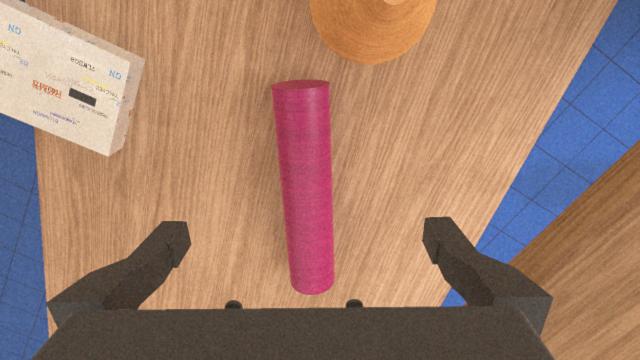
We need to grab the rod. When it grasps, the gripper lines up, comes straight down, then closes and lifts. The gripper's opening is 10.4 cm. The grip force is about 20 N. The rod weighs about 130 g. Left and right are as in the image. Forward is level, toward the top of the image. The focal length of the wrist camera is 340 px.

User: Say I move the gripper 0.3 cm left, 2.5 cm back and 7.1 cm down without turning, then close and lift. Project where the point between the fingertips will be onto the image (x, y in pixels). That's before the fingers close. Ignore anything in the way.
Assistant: (306, 203)

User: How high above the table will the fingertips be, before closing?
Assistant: 3.2 cm

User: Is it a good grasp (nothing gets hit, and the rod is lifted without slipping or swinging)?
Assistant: No
